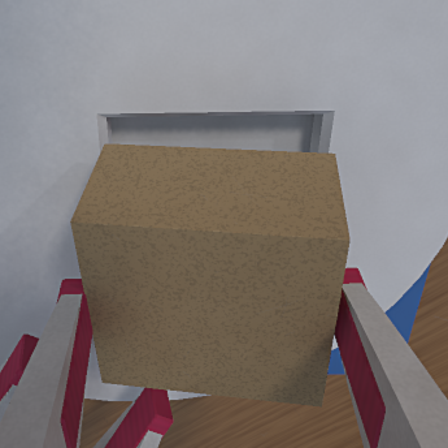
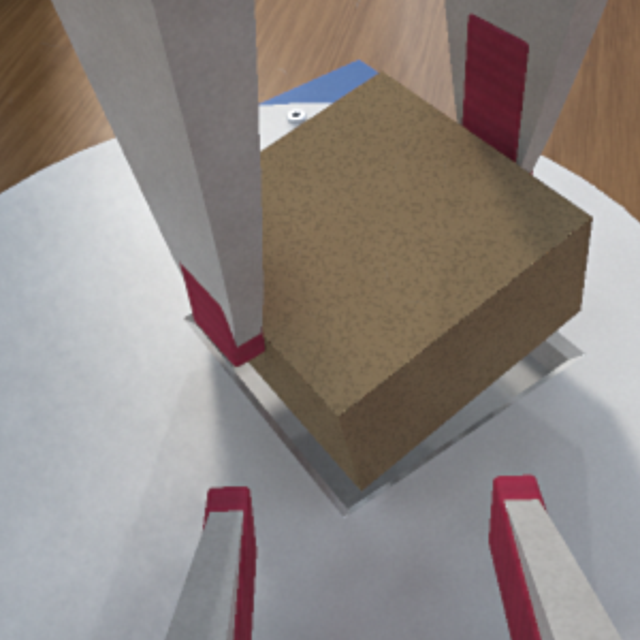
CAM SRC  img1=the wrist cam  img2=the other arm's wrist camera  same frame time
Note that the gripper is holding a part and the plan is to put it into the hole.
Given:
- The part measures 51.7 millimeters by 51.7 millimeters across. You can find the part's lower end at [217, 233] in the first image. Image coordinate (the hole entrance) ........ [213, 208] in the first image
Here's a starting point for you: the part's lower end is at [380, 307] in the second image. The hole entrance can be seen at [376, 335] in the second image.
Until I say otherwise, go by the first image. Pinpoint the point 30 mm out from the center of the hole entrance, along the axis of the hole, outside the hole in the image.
[223, 293]

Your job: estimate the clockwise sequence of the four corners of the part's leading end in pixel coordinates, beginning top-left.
[104, 143], [335, 153], [314, 311], [125, 295]

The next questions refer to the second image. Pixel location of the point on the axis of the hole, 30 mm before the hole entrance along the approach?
[371, 222]

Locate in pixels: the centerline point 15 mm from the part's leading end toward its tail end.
[371, 260]

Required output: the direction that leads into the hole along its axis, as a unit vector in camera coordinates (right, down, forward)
[0.08, 0.72, 0.69]

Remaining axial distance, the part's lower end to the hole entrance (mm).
9 mm

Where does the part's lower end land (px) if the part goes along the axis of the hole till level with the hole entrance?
[381, 338]

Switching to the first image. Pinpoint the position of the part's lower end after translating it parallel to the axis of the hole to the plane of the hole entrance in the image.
[214, 211]

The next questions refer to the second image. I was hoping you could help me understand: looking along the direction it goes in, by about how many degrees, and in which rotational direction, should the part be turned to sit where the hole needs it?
2° clockwise

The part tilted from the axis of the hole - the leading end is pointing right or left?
Right

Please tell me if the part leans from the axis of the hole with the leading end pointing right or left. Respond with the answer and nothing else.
Right

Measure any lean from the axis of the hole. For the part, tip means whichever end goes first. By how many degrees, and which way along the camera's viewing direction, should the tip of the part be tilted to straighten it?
8° toward the camera

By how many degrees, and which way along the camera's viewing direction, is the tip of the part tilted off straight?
8° away from the camera

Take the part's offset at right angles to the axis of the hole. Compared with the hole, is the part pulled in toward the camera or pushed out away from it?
Pulled in

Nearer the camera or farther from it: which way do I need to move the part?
Farther from it.

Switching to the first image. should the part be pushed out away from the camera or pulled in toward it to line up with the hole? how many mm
pulled in toward the camera, 1 mm
